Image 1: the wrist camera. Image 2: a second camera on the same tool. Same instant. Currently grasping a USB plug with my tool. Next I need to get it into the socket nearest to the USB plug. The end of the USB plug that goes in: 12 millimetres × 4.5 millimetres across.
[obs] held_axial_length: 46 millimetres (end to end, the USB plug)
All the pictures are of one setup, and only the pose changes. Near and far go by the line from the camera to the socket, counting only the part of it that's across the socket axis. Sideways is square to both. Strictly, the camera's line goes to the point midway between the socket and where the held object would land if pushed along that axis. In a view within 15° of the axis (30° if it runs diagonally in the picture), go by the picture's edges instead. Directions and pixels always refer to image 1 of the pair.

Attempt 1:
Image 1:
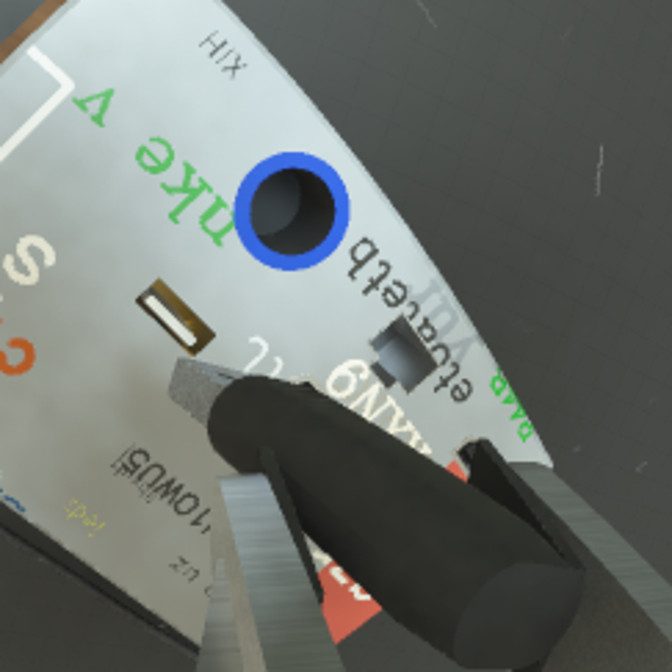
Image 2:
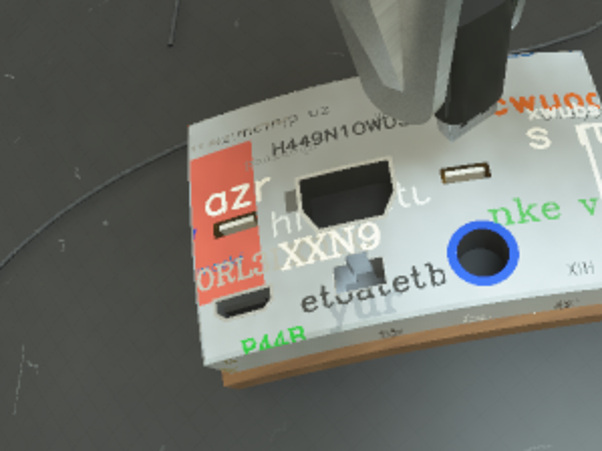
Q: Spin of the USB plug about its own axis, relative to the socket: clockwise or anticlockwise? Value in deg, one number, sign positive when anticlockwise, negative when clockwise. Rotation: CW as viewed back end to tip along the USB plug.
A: 27.8
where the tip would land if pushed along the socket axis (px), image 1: [177, 318]

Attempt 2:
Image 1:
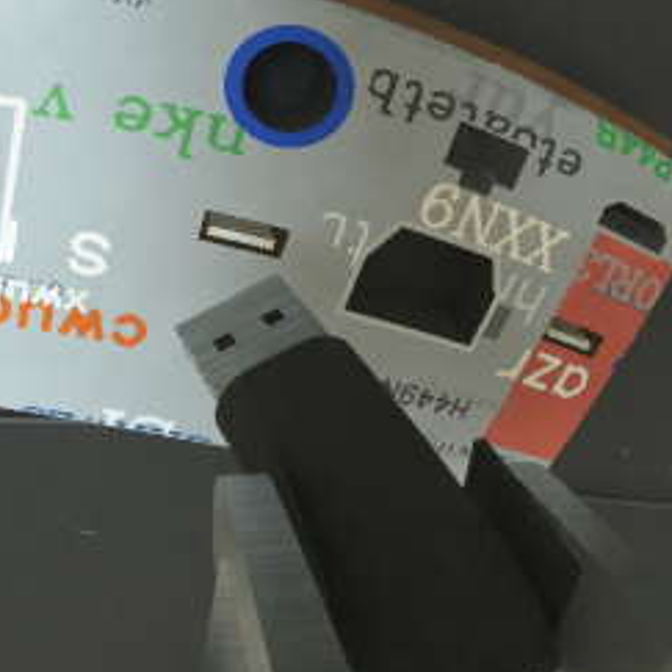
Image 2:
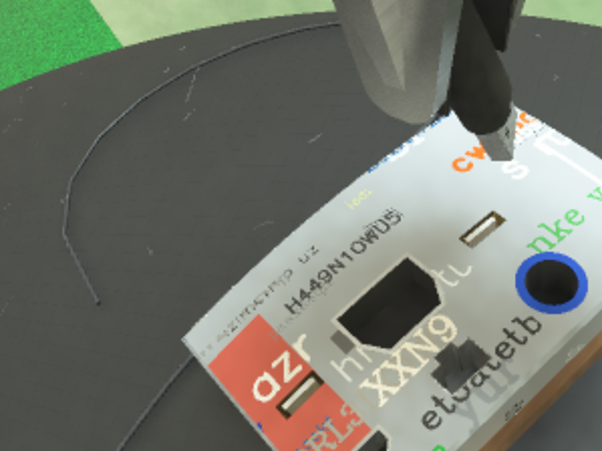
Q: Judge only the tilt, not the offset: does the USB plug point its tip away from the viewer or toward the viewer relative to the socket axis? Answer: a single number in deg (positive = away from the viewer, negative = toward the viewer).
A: -10.1
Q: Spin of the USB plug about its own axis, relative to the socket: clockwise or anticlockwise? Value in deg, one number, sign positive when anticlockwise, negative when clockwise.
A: 35.5
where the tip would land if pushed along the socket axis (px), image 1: [208, 208]

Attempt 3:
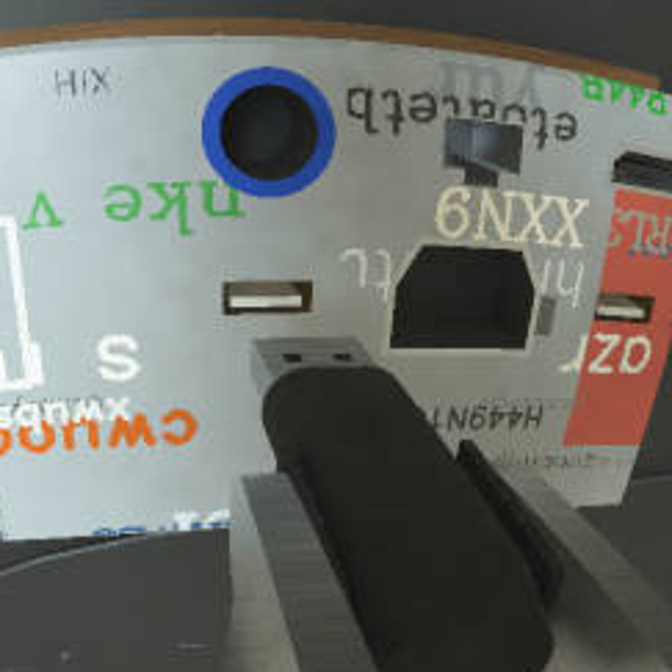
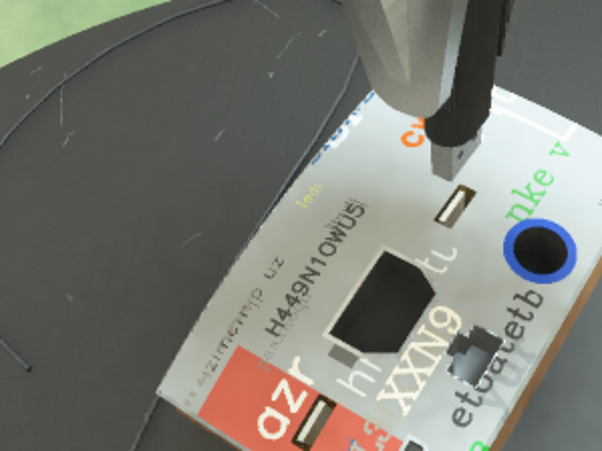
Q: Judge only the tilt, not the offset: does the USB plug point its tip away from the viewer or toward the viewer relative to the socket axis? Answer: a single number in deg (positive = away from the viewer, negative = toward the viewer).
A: 0.0
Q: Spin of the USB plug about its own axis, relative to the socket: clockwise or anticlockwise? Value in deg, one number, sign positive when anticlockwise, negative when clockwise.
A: 0.0
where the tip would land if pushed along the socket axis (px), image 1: [267, 297]
